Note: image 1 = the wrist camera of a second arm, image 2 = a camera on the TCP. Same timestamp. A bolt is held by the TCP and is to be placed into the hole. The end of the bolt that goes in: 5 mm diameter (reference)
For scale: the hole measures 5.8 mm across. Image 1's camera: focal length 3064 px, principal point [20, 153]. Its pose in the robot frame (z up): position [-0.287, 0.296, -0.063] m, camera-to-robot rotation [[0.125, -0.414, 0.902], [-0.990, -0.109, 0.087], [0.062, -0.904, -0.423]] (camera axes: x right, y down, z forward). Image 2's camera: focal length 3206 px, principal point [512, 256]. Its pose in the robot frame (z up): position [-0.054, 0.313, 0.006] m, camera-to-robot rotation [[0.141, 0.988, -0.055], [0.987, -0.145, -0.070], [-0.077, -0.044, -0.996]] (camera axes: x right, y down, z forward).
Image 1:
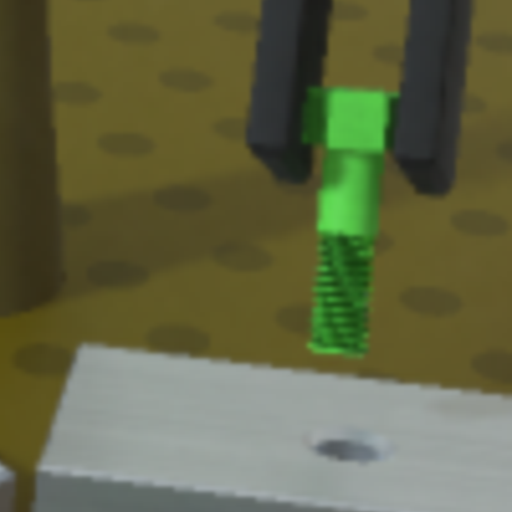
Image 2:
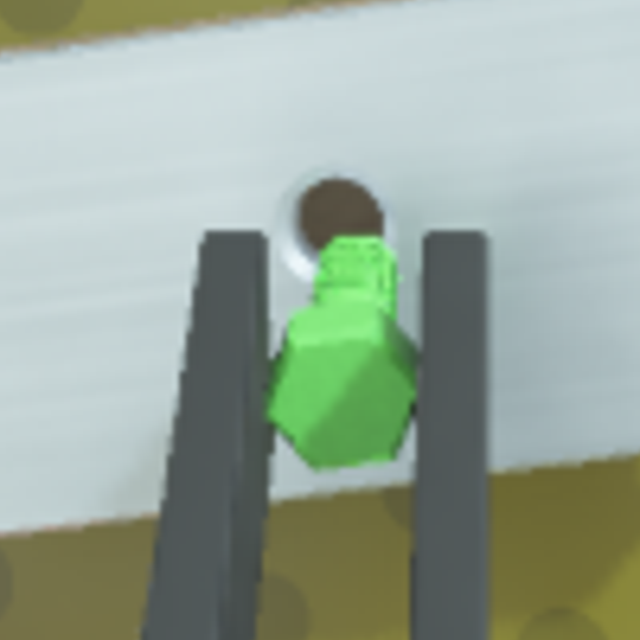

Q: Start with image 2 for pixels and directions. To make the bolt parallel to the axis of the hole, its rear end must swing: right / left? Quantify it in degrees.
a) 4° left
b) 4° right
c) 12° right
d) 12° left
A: a
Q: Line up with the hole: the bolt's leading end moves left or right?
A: Left
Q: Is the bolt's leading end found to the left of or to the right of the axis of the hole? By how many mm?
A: 2.1 mm right
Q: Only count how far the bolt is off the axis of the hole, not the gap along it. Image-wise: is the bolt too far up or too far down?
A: Too far down
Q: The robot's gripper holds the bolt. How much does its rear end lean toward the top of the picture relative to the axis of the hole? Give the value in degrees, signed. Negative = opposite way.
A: -12
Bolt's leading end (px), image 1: [338, 350]
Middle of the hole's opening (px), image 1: [349, 444]
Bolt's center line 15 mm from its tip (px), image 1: [353, 168]
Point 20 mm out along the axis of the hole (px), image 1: [377, 210]
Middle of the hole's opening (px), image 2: [335, 225]
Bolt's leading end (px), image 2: [357, 273]
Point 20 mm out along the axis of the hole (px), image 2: [295, 261]
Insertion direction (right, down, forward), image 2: [0.06, -0.11, 0.99]
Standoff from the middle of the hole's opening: 7.1 mm
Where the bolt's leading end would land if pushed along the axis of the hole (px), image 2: [369, 260]
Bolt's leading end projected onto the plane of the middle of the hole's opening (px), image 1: [328, 431]
